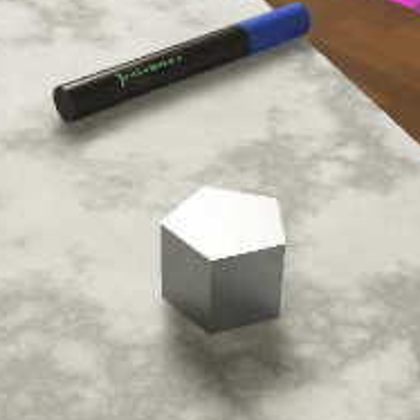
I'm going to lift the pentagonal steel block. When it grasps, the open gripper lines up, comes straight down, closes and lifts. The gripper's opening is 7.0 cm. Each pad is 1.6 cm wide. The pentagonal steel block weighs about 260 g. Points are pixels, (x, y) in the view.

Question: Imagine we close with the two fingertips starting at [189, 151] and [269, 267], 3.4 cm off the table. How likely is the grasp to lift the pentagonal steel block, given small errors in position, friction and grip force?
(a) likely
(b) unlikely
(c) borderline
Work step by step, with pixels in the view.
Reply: Way in: clear.
Between the pads: nothing. They close 0.3 cm short of it.
Answer: b
